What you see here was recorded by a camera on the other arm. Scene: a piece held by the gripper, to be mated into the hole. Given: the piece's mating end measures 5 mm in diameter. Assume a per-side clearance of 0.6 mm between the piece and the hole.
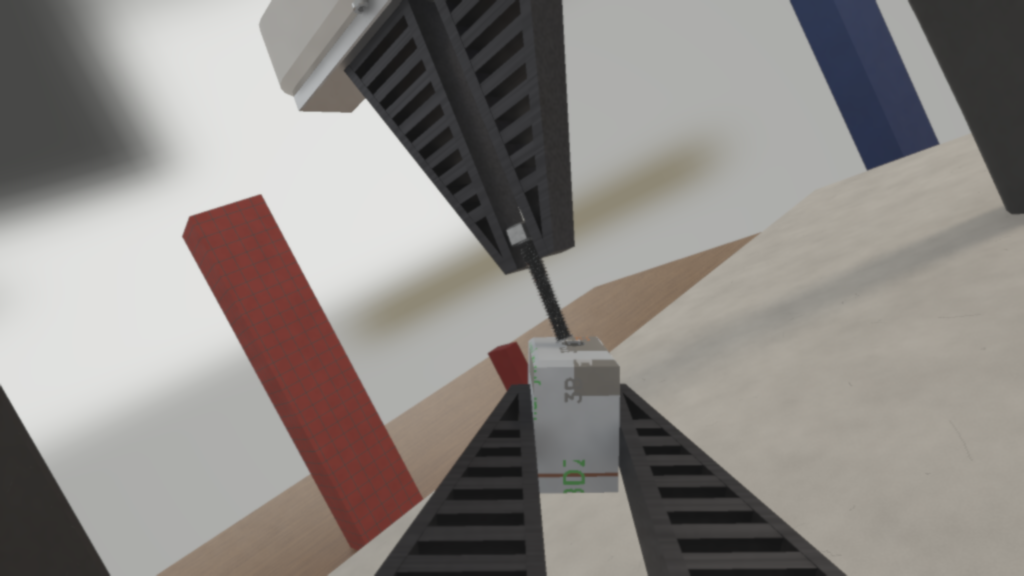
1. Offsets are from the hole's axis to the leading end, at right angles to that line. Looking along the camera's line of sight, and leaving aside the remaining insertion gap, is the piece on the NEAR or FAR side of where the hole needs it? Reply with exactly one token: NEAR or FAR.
NEAR

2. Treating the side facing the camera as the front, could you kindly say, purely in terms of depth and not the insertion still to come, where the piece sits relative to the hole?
In front of it

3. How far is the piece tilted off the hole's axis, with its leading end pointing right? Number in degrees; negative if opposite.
21

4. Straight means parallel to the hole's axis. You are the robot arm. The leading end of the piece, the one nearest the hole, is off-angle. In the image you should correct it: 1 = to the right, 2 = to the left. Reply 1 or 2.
2

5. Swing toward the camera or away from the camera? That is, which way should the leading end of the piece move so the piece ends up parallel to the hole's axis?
away

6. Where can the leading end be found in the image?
(564, 339)

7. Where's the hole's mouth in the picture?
(573, 343)

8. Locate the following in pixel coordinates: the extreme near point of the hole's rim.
(573, 346)

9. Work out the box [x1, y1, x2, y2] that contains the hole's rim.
[561, 340, 585, 346]

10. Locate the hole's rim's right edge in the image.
(585, 343)

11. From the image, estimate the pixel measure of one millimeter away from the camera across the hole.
0.9

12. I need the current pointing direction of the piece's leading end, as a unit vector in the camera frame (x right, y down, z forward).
[0.36, 0.93, -0.07]

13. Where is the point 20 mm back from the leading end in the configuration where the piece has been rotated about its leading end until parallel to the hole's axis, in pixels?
(564, 261)

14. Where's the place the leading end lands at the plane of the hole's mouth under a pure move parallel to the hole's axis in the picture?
(564, 345)

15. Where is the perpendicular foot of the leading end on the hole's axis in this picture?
(573, 338)
